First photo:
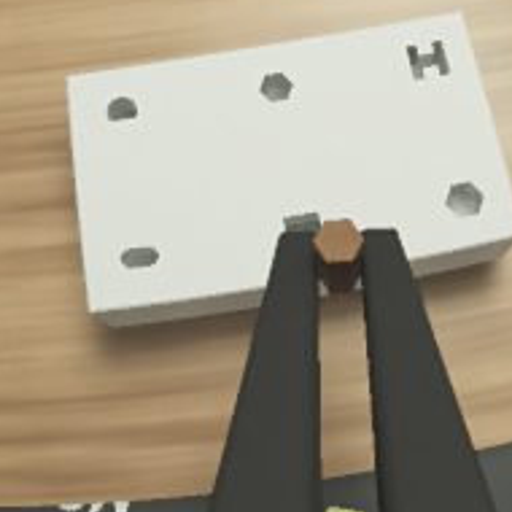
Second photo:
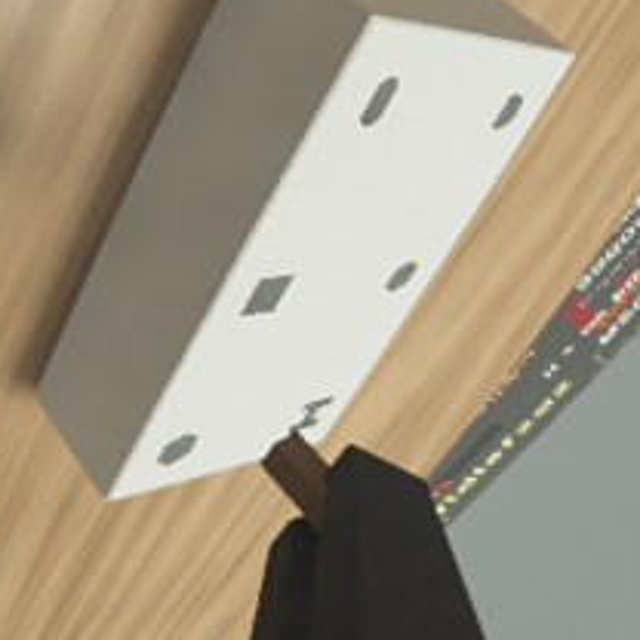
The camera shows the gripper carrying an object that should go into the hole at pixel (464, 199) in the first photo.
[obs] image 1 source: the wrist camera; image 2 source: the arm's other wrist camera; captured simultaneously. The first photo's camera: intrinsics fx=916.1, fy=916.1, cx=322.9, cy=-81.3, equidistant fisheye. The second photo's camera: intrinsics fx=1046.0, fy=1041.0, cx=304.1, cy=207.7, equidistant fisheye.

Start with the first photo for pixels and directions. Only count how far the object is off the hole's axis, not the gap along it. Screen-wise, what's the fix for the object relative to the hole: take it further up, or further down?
Take it further up on the screen.

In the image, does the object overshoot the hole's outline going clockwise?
Yes.

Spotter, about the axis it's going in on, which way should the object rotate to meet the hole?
Counterclockwise

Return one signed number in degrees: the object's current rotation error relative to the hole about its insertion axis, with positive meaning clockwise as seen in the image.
8.9

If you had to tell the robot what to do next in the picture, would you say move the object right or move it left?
I'd say move it right.

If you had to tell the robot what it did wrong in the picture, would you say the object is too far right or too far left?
I'd say it's too far left.

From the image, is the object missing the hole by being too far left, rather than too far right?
Yes

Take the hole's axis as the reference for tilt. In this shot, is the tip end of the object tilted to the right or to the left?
It's tilted to the right.

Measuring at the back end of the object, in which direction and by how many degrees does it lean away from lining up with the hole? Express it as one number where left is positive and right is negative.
+2.1°
